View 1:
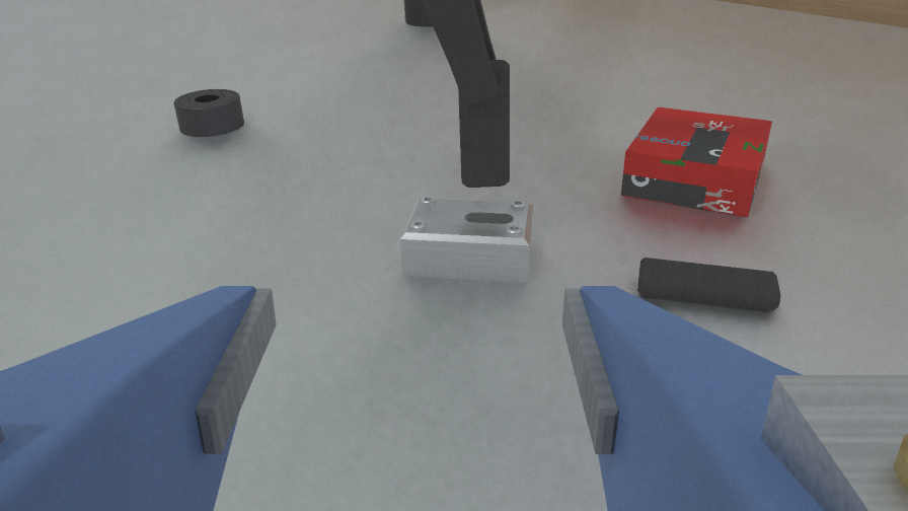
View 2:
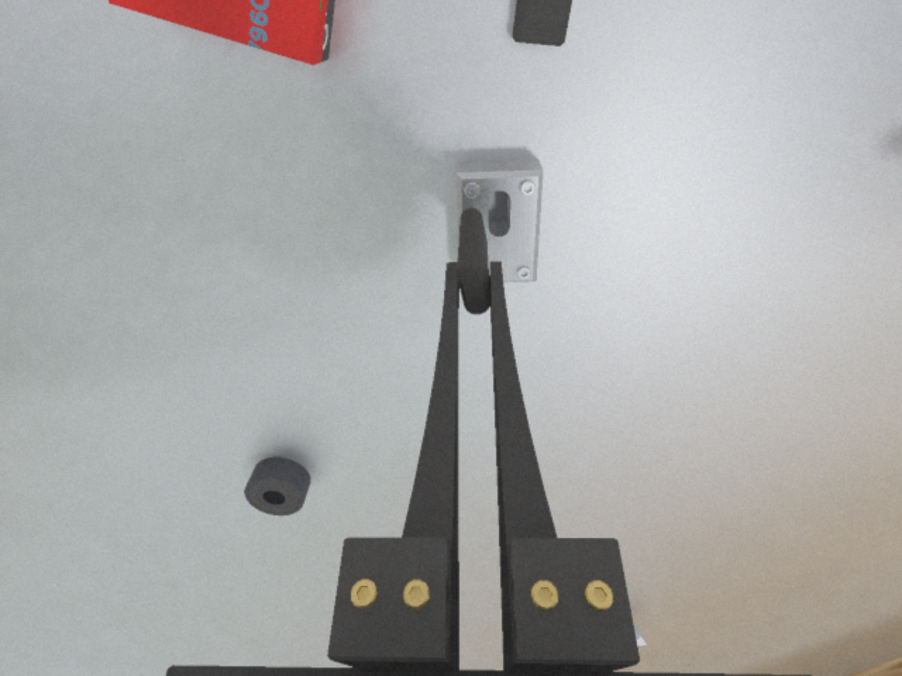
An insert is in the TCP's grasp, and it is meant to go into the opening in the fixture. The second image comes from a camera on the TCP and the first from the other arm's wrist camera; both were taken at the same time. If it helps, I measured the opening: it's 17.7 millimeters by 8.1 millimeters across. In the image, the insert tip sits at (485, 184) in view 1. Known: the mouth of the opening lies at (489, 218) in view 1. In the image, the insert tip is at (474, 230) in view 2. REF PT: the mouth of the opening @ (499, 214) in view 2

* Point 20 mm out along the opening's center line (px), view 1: (489, 166)
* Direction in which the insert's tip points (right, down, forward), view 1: [0.04, 0.87, 0.49]
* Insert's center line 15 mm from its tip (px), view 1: (484, 144)
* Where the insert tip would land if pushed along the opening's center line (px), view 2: (473, 221)
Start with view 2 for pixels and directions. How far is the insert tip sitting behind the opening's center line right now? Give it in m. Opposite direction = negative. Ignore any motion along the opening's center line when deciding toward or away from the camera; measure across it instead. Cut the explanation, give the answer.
+0.0015
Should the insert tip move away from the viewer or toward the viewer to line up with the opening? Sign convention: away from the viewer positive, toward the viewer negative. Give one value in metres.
-0.0015
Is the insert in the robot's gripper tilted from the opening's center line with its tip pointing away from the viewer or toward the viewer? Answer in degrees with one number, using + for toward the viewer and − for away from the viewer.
+1
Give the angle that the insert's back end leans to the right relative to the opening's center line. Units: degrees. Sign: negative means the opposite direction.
-1
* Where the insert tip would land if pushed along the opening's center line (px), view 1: (485, 206)
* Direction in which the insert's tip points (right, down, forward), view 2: [0.04, -0.58, 0.81]
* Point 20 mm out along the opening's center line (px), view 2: (502, 235)
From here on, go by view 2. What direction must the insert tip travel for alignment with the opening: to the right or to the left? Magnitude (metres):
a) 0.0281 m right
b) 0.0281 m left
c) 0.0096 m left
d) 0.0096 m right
d
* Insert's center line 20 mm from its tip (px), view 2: (474, 254)
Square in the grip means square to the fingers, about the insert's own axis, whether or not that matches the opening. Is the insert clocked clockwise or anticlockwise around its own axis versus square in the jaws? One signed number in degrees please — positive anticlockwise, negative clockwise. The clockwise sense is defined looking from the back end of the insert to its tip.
+10
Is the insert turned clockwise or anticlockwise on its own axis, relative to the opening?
Anticlockwise
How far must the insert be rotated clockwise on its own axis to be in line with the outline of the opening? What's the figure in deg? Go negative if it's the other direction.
+10
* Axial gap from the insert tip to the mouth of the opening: 0.0089 m
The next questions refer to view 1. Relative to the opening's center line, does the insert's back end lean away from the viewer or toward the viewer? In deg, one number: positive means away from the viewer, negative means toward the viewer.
+1
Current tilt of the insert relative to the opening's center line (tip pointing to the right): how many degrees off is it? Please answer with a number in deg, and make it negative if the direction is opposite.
+1
